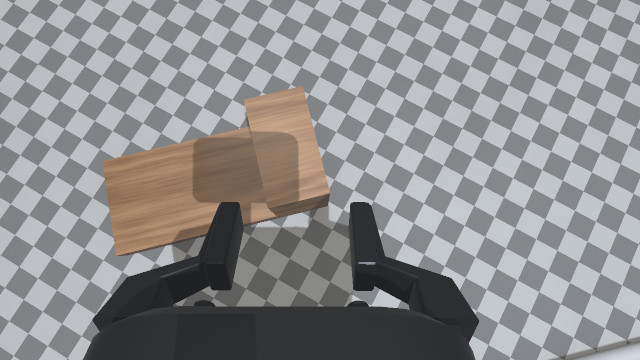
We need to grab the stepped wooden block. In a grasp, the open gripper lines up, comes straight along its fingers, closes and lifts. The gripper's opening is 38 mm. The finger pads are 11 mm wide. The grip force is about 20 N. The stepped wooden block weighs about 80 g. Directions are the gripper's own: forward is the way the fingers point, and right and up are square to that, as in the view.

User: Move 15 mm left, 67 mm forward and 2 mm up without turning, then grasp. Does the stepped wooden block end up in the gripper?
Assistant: No.

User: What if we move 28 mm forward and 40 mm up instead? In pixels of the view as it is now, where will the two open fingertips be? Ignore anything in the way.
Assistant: [240, 76] and [350, 77]

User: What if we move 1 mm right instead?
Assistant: [244, 215] and [351, 216]

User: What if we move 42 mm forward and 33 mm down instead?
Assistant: [263, 204] and [340, 204]

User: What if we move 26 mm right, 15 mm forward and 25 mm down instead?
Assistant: [315, 232] and [405, 232]

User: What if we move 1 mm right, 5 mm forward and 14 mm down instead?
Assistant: [250, 233] and [349, 234]

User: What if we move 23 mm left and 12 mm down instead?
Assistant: [184, 237] and [286, 238]

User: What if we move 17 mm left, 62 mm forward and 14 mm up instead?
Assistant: [222, 96] and [305, 97]

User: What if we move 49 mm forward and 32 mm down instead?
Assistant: [265, 192] and [340, 193]
